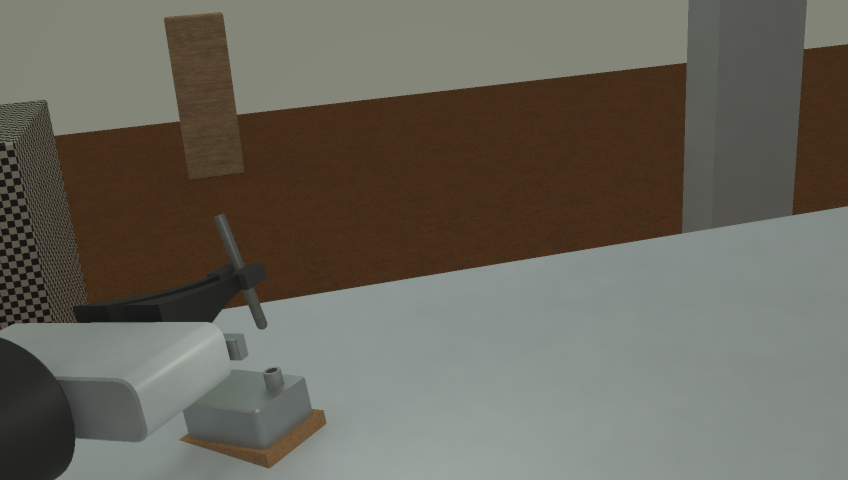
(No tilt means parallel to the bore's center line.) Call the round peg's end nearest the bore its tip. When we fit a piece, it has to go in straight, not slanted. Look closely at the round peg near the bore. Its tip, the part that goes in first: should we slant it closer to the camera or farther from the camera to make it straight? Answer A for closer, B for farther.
B
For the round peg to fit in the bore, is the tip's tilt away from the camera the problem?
No
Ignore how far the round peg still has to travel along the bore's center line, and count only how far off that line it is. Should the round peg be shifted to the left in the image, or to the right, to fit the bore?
It should be shifted to the left.
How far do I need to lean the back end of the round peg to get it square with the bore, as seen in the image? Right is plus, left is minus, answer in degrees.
8°
